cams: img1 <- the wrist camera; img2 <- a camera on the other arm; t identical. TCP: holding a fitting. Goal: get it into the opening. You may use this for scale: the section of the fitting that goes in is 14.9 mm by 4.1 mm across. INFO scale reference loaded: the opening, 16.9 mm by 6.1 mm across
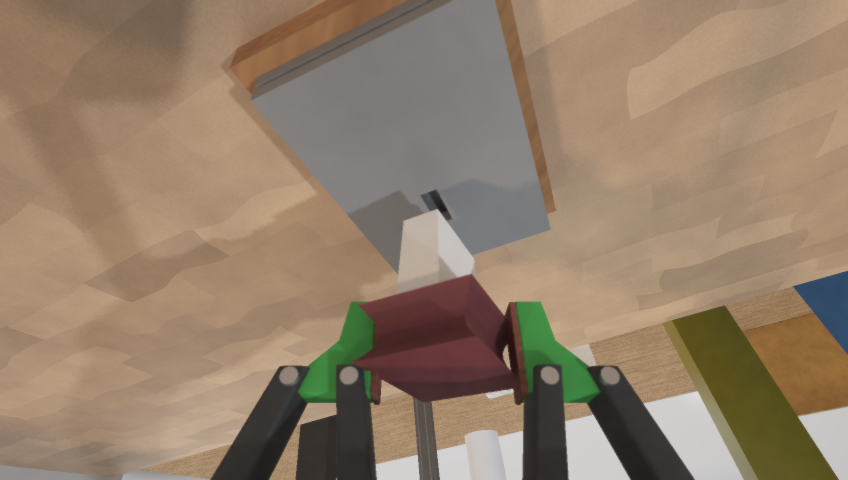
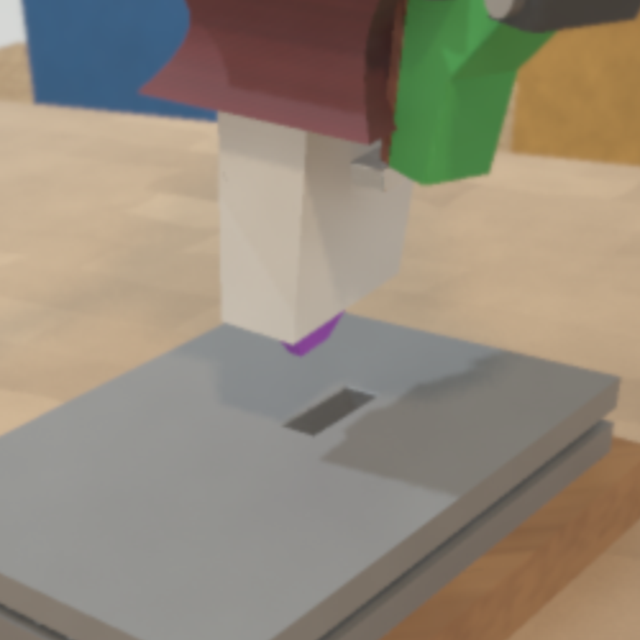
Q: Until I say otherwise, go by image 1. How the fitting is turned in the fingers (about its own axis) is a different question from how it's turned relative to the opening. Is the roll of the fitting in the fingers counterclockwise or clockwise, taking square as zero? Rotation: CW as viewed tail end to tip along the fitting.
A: Counterclockwise

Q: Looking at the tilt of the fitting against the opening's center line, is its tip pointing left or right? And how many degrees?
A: Right, 5.9 degrees

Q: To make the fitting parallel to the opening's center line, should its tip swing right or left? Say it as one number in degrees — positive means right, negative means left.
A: -5.9

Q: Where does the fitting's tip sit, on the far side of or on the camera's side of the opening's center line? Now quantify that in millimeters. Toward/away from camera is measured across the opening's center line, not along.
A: Camera's side, 3.8 mm

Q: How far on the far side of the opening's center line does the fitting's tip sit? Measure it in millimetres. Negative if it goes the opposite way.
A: -3.8

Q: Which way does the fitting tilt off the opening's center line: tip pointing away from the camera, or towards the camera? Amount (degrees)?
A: Towards, 1.4 degrees

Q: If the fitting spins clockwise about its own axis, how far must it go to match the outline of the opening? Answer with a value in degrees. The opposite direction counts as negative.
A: 5.3

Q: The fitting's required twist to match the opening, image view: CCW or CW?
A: CW
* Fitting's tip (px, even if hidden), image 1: (440, 223)
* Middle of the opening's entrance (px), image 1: (437, 208)
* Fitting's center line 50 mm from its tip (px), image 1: (444, 363)
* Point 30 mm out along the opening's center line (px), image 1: (447, 273)
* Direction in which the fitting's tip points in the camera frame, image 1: [0.00, -0.81, 0.59]
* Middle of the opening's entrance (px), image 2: (330, 409)
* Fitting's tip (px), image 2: (309, 345)
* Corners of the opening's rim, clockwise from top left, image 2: (281, 424), (346, 385), (378, 394), (313, 434)
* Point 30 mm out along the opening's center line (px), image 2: (330, 212)
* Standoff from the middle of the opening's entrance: 11.3 mm
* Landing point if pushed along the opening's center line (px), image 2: (309, 416)
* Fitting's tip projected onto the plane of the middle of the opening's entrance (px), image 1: (436, 200)

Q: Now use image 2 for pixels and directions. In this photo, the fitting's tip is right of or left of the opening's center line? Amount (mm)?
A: Left, 3.2 mm

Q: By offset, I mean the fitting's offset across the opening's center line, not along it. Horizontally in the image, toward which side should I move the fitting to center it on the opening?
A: The right.
